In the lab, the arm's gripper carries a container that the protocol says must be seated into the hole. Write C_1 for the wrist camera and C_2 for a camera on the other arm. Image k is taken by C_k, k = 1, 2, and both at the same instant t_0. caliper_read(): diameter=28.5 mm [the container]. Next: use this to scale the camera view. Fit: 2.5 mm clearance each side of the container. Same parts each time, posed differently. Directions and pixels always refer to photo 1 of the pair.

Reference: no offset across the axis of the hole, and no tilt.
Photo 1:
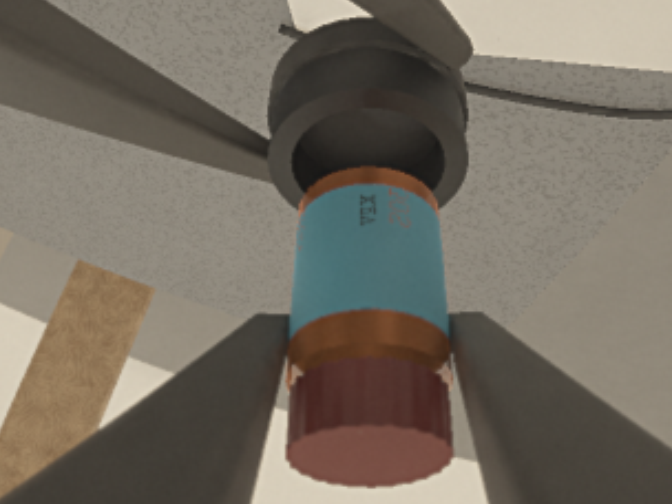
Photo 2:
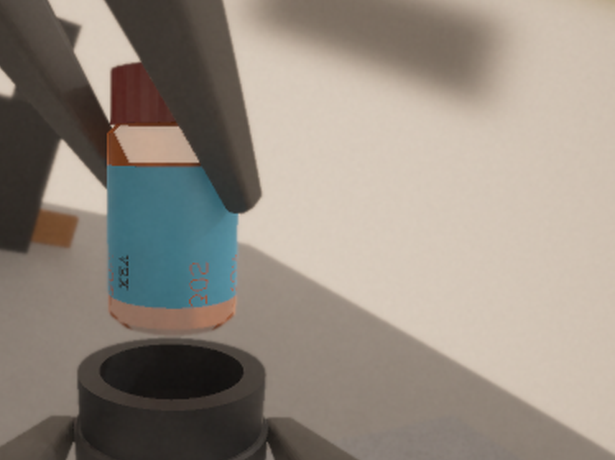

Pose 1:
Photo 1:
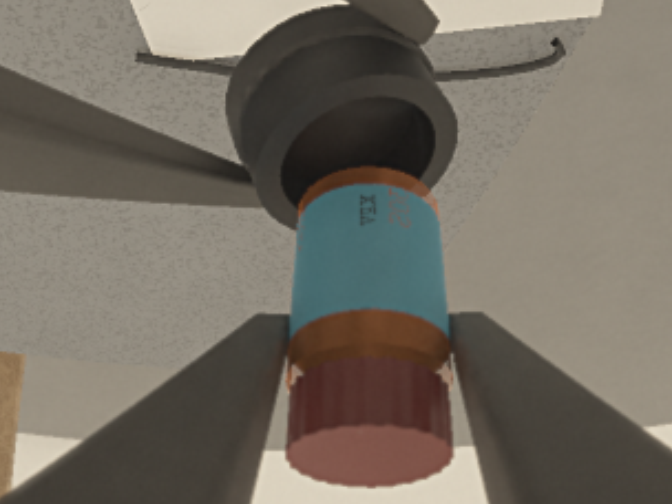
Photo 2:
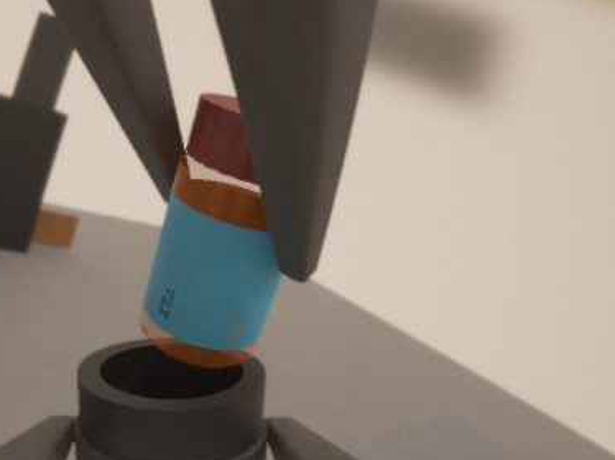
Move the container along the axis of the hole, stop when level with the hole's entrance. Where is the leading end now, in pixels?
(359, 188)

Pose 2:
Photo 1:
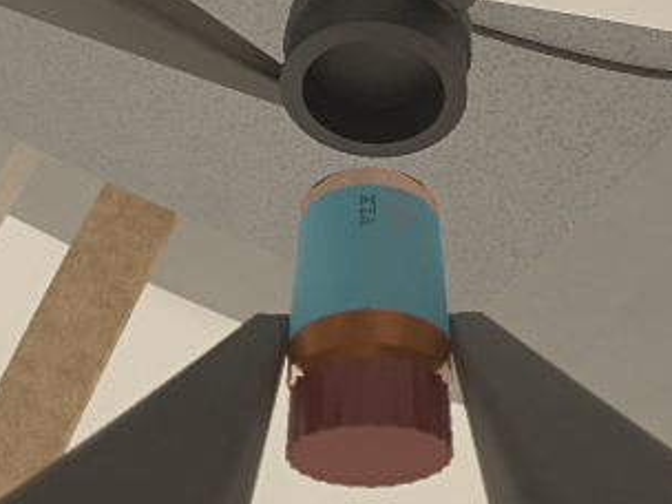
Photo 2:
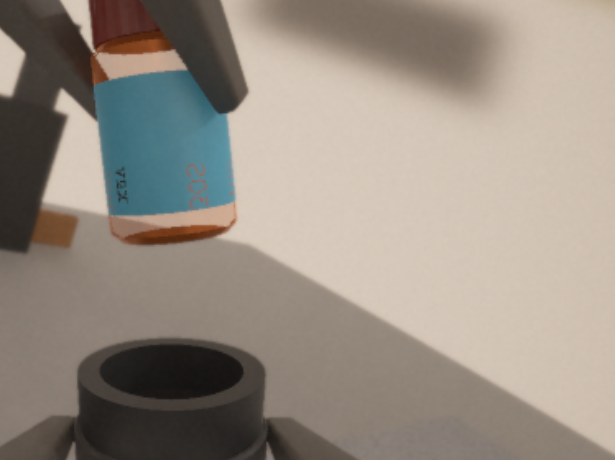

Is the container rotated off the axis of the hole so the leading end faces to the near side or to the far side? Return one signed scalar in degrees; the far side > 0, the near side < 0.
+5

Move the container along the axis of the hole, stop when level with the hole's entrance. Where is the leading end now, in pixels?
(378, 102)
